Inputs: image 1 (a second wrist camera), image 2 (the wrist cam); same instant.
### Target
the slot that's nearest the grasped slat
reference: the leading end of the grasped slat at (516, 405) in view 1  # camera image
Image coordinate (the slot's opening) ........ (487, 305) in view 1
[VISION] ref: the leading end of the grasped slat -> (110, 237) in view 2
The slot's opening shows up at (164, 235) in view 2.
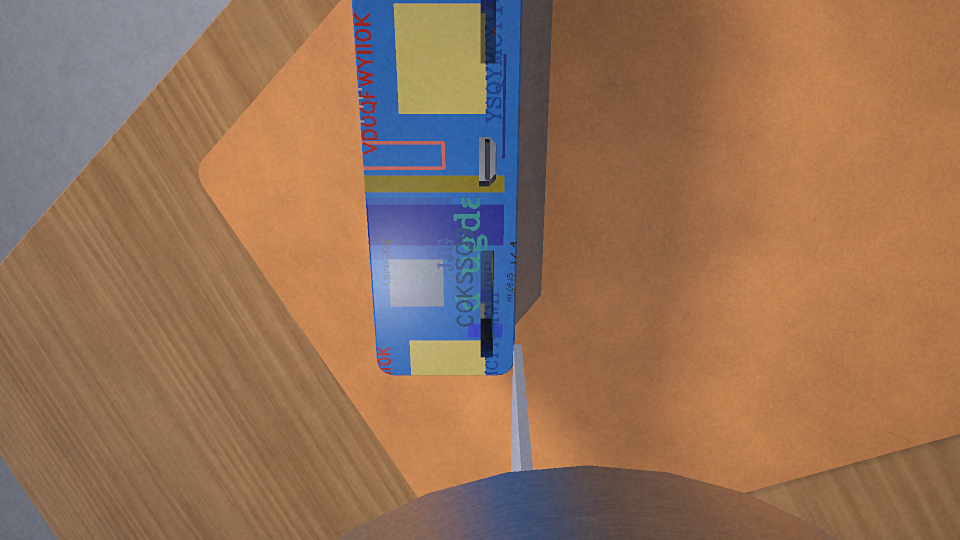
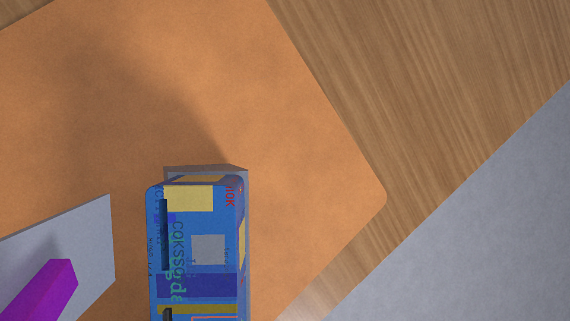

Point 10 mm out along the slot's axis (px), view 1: (487, 318)
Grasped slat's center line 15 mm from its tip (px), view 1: (517, 438)
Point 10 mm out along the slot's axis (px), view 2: (157, 241)
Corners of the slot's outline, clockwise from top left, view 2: (158, 199), (166, 199), (169, 270), (161, 270)
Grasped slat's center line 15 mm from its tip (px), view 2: (89, 251)
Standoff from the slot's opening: 39.5 mm
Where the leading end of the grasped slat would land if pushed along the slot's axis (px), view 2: (149, 213)
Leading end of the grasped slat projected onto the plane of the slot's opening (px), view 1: (508, 338)
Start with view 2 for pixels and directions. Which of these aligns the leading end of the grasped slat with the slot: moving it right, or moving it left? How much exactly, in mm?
7.4 mm right
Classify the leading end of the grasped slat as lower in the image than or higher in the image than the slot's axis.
Higher
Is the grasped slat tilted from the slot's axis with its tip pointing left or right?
Left
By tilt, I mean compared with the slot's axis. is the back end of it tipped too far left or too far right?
right
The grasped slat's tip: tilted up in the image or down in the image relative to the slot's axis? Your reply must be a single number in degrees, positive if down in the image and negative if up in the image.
-2
